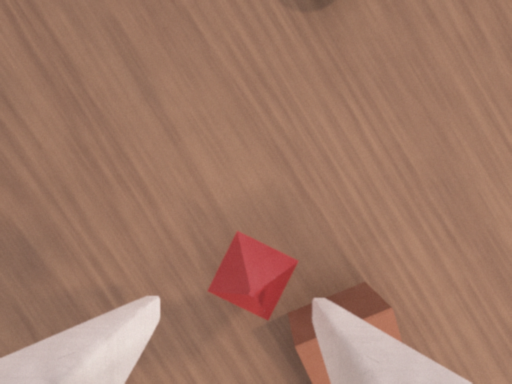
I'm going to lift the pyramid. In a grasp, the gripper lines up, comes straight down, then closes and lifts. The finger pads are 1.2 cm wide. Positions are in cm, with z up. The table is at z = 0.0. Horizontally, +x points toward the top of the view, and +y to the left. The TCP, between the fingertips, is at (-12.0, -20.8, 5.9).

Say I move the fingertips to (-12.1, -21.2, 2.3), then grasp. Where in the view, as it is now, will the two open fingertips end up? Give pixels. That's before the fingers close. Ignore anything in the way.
(187, 281) and (307, 282)

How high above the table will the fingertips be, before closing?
2.3 cm

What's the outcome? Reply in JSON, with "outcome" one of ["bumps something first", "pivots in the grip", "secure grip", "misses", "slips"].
{"outcome": "slips"}
